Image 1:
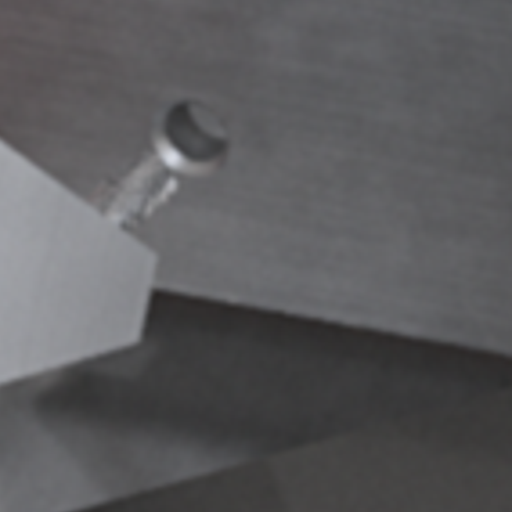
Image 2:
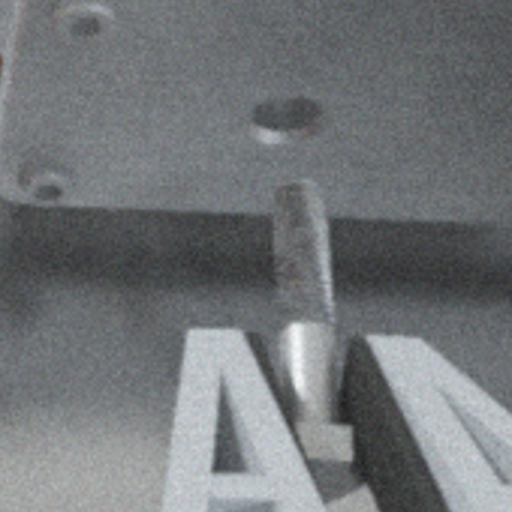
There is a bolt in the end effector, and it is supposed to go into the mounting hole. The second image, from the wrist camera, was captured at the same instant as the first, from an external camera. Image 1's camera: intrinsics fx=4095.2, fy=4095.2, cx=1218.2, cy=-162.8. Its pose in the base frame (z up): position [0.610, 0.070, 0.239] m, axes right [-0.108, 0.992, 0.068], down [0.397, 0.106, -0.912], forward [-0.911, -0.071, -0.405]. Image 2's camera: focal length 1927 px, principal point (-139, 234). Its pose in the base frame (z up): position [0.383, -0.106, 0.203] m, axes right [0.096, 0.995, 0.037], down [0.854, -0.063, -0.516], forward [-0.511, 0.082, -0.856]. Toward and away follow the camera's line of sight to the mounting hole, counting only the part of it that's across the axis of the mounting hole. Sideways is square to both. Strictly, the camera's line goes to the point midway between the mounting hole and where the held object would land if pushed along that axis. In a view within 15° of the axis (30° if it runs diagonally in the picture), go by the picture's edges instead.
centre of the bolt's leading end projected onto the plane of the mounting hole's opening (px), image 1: (194, 136)
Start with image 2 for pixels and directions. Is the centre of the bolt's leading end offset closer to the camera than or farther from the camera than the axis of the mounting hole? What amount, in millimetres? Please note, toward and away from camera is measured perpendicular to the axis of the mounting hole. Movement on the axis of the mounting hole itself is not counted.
0.1 mm closer
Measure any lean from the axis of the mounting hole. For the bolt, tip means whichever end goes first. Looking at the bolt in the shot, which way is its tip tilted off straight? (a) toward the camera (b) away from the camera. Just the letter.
b
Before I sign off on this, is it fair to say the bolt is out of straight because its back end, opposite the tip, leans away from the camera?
No
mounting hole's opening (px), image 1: (190, 137)
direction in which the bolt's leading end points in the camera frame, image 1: [0.28, -0.34, 0.90]
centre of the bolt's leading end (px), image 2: (298, 193)
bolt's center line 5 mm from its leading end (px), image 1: (125, 199)
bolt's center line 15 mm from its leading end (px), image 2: (306, 330)
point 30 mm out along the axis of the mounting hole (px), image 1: (33, 291)
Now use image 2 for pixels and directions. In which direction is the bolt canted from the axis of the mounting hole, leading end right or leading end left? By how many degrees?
2.4° right
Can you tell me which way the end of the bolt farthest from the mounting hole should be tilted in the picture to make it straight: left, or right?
Right
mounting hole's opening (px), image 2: (285, 121)
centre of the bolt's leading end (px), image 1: (153, 176)
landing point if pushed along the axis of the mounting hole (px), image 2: (290, 120)
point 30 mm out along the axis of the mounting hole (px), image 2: (315, 400)
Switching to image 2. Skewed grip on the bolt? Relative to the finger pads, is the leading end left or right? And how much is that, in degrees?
3.1° right
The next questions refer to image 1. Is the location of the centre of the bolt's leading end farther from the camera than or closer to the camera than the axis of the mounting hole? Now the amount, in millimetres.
0.5 mm closer
